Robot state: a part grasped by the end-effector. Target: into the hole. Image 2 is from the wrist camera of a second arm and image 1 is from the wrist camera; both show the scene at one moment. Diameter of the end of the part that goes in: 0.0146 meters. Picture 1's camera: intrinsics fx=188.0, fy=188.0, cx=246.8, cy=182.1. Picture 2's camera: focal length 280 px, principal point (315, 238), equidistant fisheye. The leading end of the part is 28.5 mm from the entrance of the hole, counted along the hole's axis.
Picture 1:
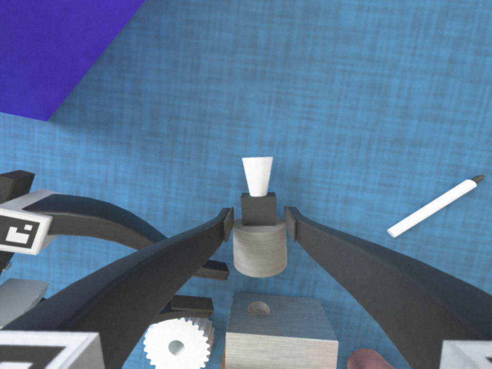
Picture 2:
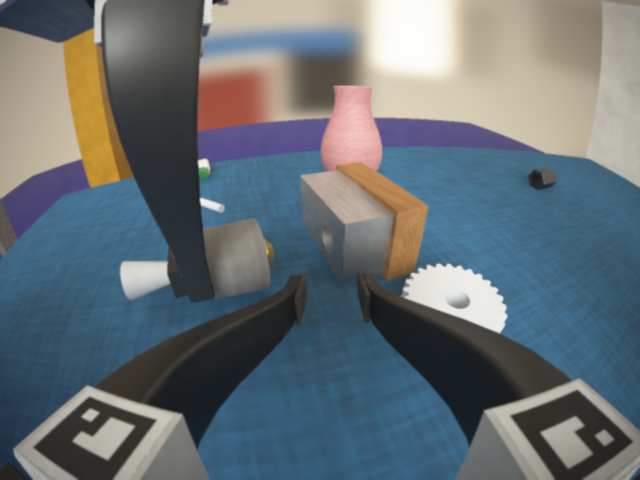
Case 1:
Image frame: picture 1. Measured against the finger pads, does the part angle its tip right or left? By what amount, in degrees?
0°

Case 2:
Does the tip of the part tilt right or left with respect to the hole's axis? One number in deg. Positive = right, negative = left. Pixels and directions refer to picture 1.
4

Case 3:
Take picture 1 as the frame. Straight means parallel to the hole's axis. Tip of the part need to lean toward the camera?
Yes

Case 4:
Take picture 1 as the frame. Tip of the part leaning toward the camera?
No
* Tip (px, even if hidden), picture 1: (260, 268)
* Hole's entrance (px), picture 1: (258, 309)
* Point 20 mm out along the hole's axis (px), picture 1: (259, 281)
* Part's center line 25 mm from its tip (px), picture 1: (259, 232)
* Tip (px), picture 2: (272, 251)
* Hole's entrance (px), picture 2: (327, 239)
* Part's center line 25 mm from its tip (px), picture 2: (221, 261)
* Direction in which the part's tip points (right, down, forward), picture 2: [0.92, -0.19, 0.35]
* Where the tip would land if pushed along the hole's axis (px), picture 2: (327, 239)
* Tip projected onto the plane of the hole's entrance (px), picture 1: (258, 309)

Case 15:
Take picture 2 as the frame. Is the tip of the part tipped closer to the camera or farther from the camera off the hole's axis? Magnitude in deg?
4° farther

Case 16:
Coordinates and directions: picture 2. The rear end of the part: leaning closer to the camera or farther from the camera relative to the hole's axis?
Closer
